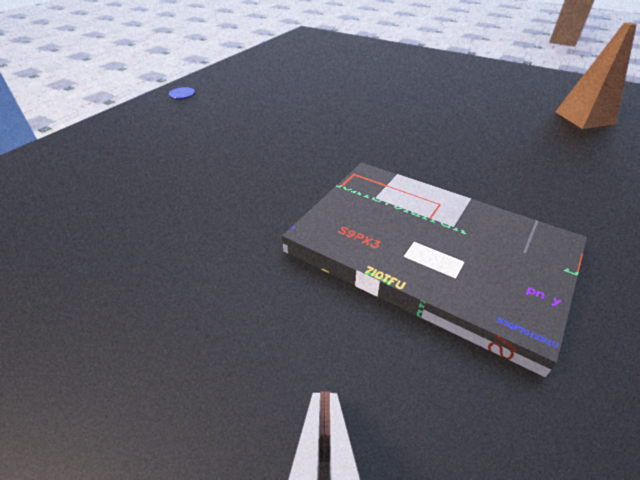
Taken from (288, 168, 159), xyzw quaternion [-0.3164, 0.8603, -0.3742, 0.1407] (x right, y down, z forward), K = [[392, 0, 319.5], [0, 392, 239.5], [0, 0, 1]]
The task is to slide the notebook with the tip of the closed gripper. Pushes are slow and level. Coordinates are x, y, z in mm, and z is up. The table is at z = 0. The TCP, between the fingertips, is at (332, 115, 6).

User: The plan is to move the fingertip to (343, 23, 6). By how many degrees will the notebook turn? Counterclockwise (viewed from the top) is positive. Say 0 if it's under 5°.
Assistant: 0

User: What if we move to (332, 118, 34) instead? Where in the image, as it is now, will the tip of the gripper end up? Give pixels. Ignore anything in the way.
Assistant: (319, 373)

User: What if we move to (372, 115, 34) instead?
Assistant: (248, 307)

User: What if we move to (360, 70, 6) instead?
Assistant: (340, 300)
